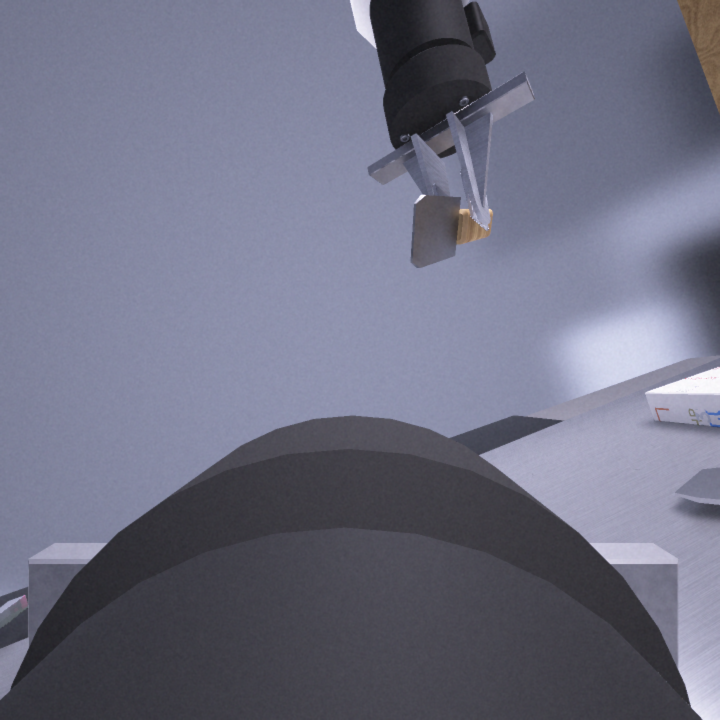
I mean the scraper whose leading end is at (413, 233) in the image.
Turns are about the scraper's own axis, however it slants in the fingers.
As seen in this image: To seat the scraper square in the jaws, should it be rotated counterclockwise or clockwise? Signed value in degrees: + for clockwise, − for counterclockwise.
-25.8
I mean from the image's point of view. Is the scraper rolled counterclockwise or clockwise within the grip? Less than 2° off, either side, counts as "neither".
clockwise
